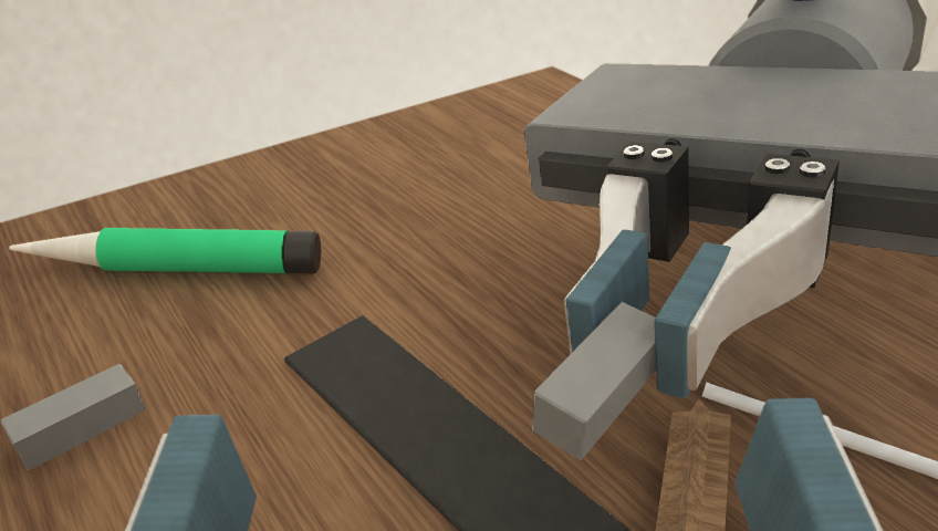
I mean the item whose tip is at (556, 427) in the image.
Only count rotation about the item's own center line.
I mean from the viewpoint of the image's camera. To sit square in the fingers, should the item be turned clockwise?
No
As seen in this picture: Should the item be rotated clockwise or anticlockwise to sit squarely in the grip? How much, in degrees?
11° anticlockwise
